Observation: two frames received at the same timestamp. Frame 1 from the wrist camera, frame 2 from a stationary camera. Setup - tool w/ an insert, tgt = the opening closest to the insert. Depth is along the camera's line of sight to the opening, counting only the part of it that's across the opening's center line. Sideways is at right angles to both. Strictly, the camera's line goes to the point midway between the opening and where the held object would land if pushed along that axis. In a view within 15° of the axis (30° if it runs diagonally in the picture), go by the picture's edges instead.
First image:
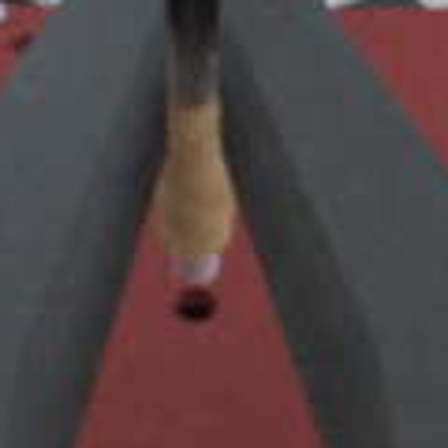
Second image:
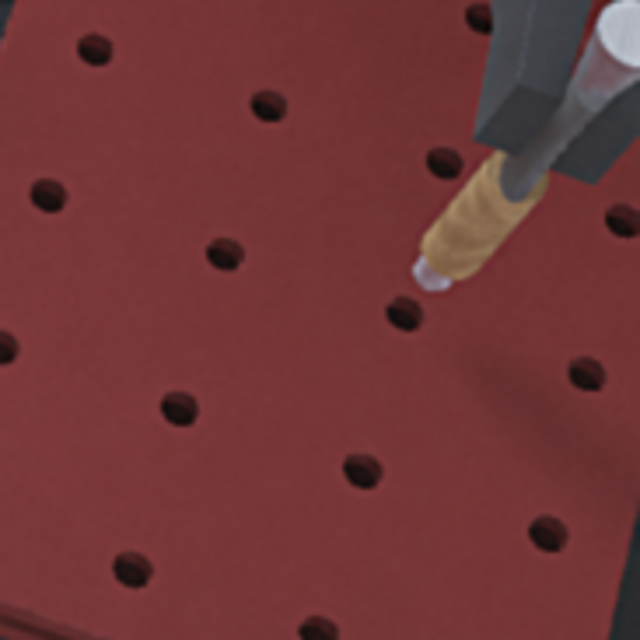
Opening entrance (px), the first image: [194, 304]
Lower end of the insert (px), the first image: [195, 267]
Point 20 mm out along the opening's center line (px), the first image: [200, 226]
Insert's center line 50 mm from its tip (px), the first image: [191, 9]
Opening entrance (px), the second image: [405, 313]
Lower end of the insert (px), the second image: [432, 275]
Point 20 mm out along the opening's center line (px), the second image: [440, 264]
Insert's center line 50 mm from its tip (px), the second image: [543, 144]
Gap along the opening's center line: 12.4 mm
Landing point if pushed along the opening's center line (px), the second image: [410, 305]
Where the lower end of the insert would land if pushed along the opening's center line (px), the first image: [192, 313]
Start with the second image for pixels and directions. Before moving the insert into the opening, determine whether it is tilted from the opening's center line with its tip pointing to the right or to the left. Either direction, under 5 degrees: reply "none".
none
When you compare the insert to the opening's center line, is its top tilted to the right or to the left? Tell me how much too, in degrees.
Right, 3 degrees
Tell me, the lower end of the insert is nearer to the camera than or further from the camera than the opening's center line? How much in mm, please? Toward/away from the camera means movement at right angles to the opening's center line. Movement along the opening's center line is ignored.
Further, 2.0 mm
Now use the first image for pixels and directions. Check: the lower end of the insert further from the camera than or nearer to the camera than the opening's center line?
Nearer
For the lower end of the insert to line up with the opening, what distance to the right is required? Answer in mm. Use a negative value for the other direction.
0.3
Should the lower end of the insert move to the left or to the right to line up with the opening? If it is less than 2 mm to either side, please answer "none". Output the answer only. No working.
none
